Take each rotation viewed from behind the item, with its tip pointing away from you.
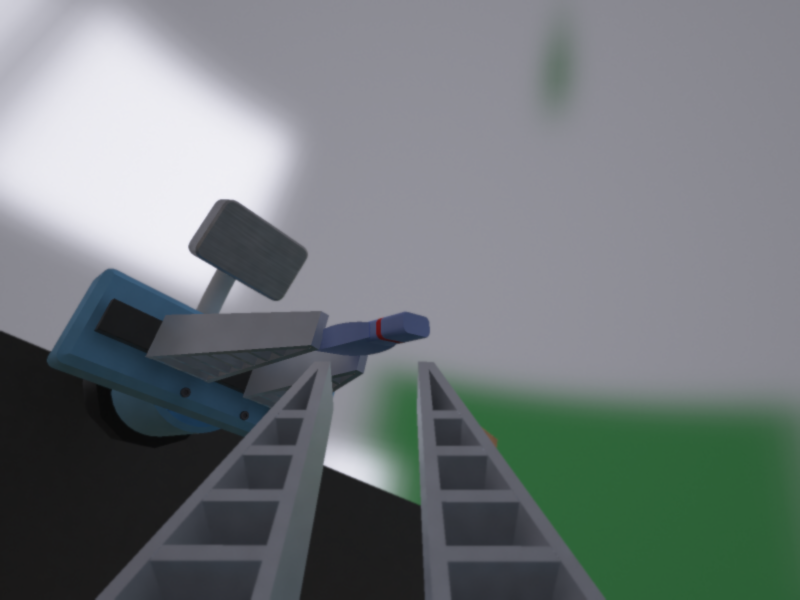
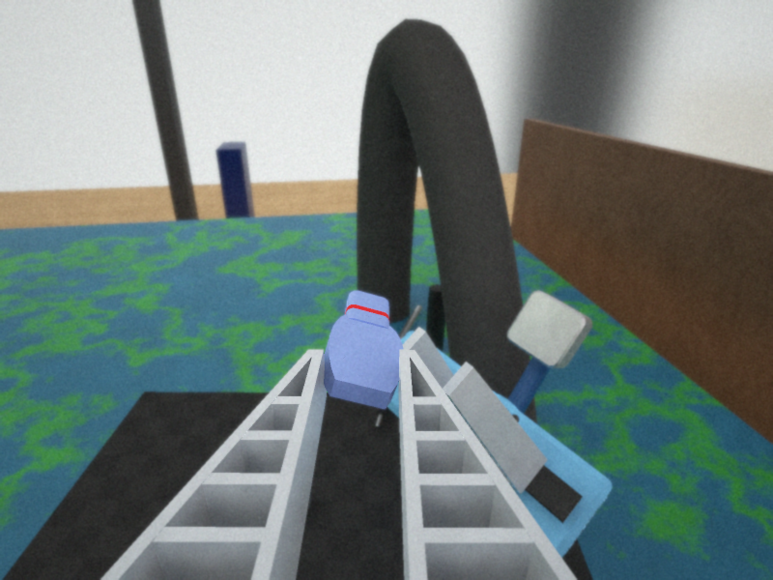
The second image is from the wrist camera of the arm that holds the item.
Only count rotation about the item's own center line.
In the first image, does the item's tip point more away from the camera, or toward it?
Toward
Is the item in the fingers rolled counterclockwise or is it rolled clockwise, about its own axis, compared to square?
Clockwise
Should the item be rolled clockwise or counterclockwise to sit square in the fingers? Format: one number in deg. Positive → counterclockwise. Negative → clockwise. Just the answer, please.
17
